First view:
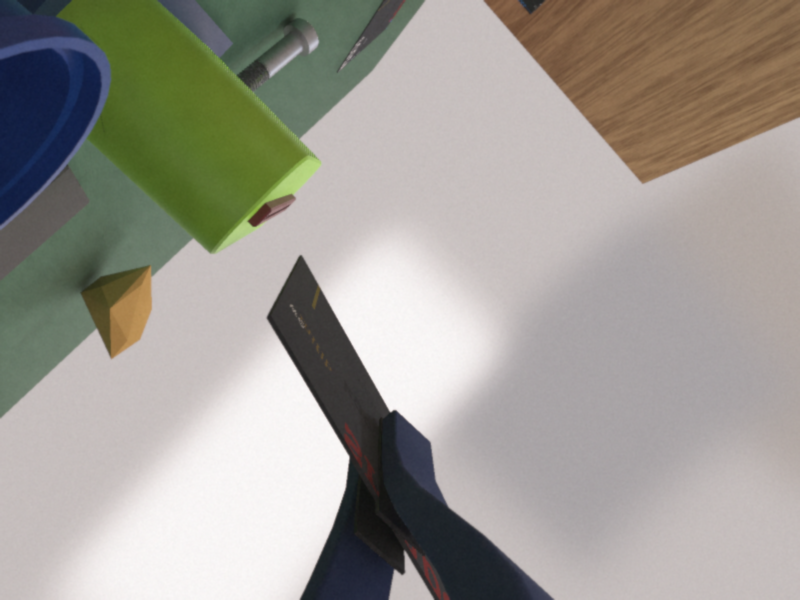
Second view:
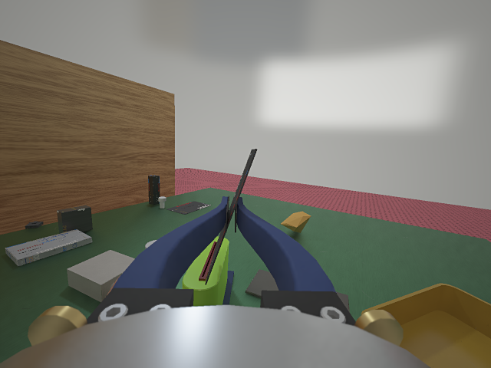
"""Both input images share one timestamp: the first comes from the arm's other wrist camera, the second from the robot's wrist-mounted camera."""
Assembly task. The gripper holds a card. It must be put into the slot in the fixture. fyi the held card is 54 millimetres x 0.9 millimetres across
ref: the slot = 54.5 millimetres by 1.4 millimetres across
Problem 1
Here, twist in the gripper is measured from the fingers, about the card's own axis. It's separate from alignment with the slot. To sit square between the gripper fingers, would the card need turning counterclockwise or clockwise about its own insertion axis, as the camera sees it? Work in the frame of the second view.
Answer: Counterclockwise
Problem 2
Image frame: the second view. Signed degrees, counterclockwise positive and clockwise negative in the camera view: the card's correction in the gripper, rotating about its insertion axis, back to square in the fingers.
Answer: 2°
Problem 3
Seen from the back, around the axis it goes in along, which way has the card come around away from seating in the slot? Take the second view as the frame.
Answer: Counterclockwise
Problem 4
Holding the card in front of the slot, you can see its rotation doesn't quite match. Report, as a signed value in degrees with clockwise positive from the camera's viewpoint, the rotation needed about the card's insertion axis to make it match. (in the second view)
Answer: +3 degrees
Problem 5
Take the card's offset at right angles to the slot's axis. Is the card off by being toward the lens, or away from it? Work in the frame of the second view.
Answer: Toward the lens, 25.5 mm.
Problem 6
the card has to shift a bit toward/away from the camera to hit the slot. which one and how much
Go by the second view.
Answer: away, 25.5 mm
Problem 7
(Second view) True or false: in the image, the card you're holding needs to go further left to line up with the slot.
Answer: True
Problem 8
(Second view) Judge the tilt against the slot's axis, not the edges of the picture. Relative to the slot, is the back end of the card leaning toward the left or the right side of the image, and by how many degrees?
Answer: Toward the right side, 17 degrees
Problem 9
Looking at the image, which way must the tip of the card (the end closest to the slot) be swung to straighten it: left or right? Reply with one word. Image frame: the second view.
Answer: right
